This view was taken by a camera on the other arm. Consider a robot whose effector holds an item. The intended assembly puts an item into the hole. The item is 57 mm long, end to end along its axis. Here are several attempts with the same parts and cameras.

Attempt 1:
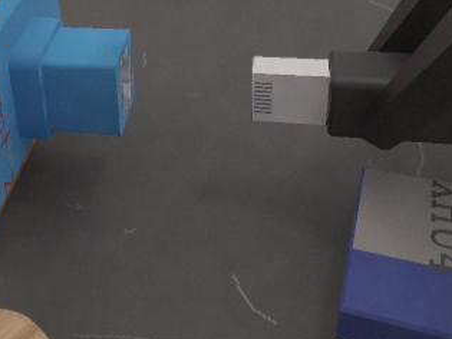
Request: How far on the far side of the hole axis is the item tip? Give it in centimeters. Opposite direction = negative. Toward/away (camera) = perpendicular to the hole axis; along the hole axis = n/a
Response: 0.00

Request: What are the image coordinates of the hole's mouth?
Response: (125, 81)

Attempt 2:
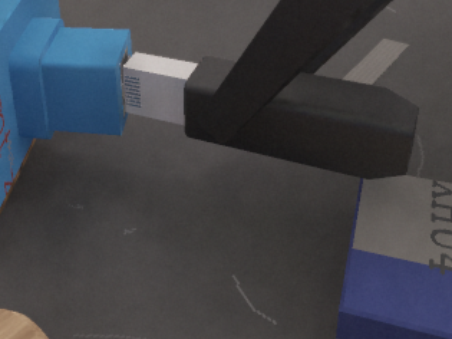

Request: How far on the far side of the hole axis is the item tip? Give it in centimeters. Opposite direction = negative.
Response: 0.00

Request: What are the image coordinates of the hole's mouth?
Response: (125, 81)

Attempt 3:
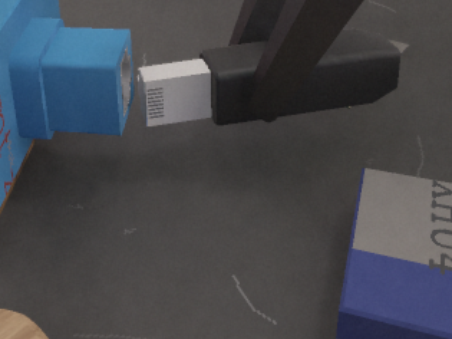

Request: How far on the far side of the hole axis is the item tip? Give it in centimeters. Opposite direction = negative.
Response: +0.46

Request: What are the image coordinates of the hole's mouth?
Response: (125, 81)

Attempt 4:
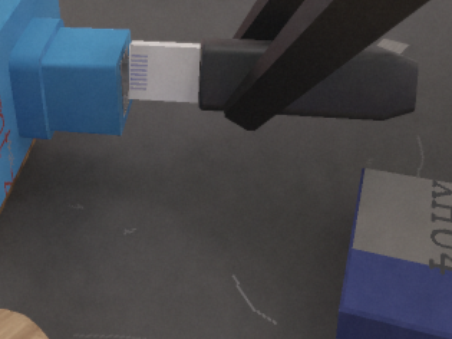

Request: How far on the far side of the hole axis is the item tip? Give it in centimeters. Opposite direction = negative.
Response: -0.30

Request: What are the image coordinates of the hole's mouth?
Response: (125, 81)

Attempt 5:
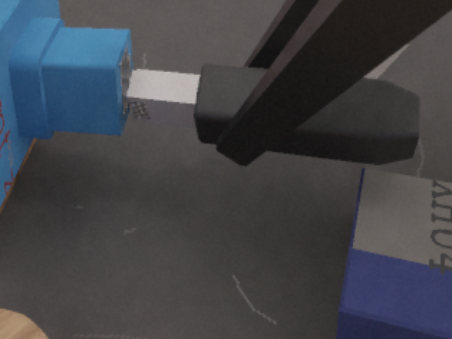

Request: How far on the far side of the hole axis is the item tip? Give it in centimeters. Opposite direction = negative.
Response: +0.20

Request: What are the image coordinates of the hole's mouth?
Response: (125, 81)

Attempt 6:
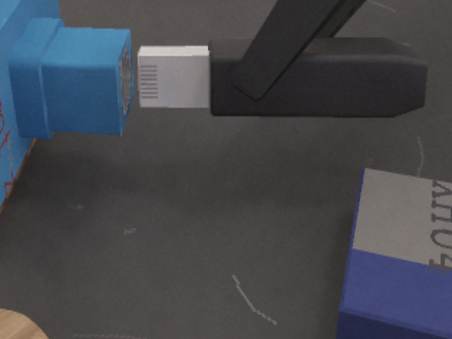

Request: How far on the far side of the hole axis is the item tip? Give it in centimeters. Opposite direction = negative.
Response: -0.11

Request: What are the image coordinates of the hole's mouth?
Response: (125, 81)

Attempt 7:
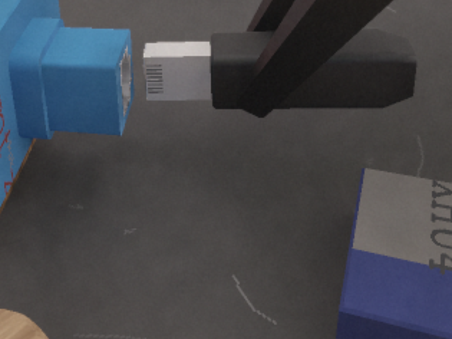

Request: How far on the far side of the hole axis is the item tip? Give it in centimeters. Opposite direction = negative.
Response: +1.03

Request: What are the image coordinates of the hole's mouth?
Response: (125, 81)

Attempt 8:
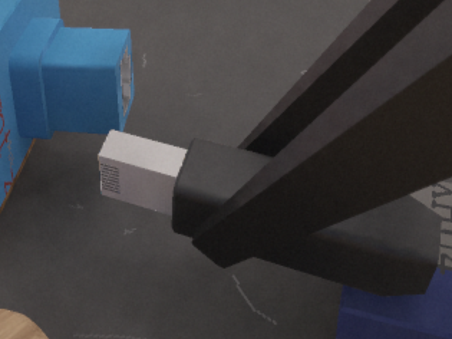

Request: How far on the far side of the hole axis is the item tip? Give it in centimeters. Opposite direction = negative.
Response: -2.16

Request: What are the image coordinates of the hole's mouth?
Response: (125, 81)
